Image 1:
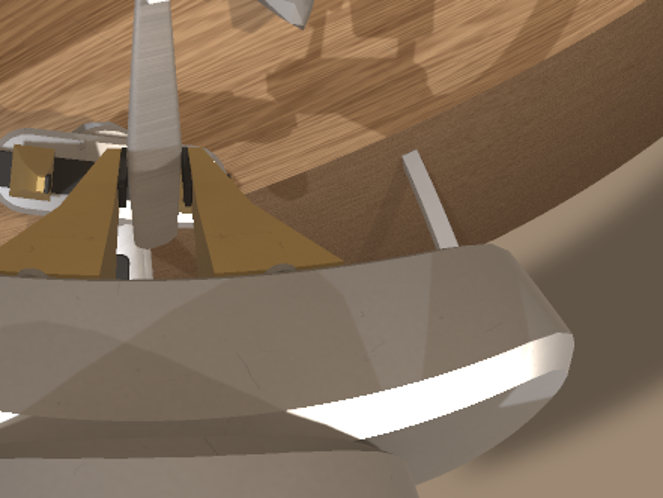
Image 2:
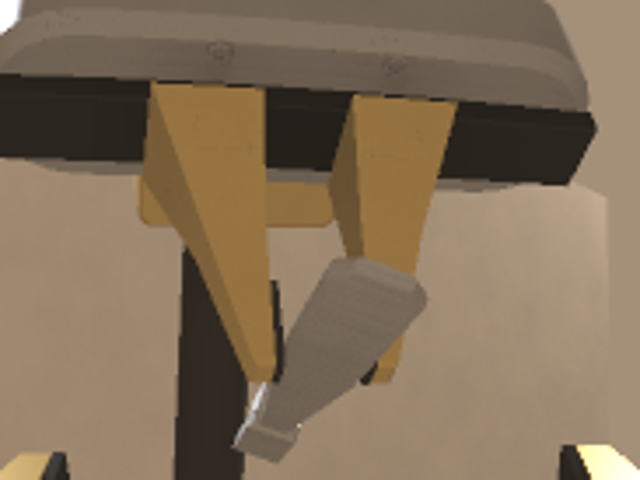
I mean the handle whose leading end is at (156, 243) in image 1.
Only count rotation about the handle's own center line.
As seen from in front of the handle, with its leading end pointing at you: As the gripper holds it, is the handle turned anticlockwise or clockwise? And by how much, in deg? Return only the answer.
20 degrees clockwise
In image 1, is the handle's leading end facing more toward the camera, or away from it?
Away
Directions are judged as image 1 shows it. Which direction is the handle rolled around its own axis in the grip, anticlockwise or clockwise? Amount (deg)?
20 degrees anticlockwise
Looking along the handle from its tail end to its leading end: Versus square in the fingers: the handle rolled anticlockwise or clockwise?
Anticlockwise
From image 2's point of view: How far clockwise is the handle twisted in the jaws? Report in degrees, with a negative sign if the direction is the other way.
20
